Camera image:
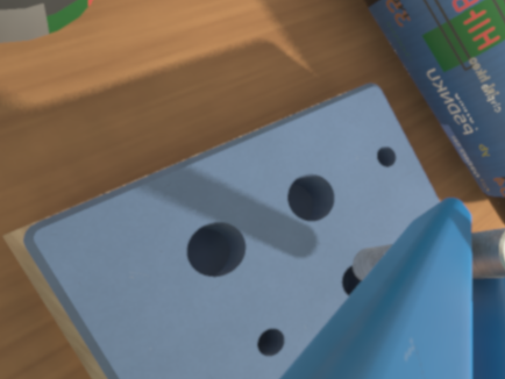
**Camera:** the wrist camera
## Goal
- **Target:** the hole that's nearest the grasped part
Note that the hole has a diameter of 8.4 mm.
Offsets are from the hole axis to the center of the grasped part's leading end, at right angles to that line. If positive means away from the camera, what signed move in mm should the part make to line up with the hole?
+1.1 mm

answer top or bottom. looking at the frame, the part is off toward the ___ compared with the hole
top

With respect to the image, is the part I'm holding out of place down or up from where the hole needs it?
up

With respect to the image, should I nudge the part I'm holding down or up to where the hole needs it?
down
